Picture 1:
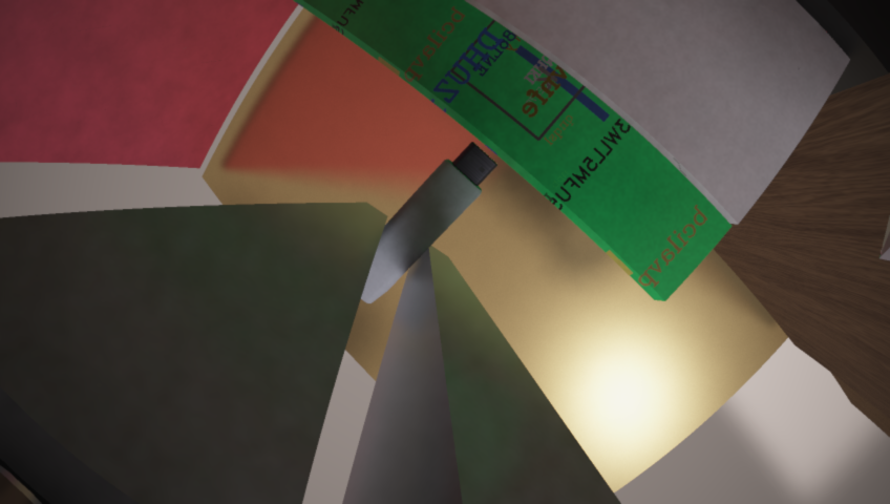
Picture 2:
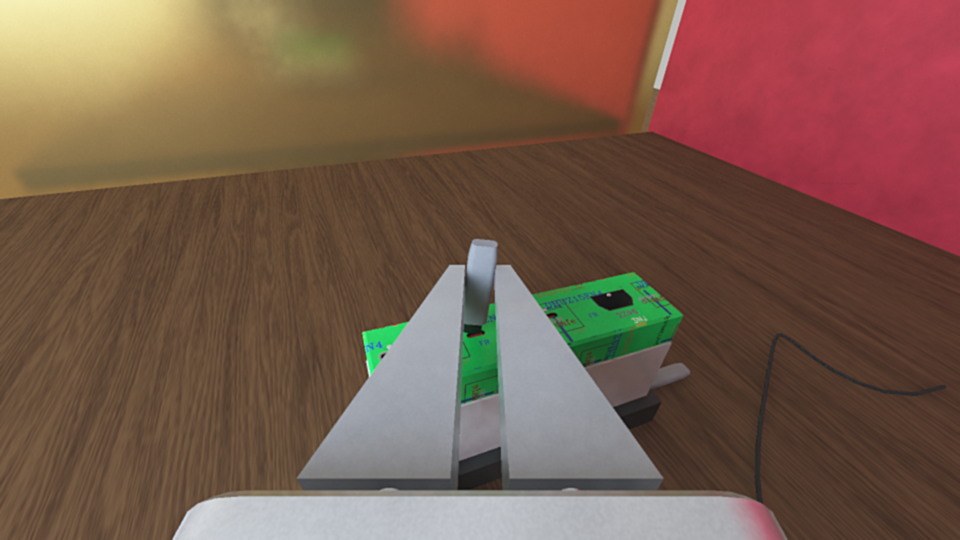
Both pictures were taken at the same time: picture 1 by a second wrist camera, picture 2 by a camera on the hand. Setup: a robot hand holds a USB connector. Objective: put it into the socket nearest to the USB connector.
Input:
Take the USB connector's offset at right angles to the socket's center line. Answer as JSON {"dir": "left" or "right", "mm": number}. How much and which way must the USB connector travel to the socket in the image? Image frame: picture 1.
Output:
{"dir": "left", "mm": 1.8}
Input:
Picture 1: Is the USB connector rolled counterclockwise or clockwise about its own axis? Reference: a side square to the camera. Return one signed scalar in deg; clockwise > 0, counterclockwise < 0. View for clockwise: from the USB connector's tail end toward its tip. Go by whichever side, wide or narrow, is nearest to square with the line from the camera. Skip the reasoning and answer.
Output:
9.3
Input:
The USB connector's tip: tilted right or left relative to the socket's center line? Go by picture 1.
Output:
Right
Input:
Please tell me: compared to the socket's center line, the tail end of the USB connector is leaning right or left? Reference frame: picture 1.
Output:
Left
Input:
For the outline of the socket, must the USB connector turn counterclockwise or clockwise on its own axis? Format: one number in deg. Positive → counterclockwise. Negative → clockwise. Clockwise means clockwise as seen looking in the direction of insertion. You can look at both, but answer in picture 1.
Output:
21.1
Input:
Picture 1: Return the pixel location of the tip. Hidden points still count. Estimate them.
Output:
[485, 153]
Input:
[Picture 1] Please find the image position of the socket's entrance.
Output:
[485, 141]
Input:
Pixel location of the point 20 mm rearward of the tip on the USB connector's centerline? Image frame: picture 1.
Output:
[427, 214]
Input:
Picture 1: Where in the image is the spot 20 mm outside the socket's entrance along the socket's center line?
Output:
[431, 206]
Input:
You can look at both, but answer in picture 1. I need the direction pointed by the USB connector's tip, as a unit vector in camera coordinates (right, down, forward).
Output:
[0.67, -0.68, -0.28]
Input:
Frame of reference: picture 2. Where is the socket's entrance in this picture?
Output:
[475, 334]
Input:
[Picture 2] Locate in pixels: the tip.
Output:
[472, 331]
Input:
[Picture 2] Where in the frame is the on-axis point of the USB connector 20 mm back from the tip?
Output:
[476, 298]
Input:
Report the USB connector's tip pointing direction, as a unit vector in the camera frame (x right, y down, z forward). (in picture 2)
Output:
[-0.12, 0.81, 0.58]
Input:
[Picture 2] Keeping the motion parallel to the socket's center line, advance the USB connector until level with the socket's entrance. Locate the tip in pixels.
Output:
[471, 334]
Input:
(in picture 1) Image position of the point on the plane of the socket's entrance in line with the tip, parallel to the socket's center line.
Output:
[491, 146]
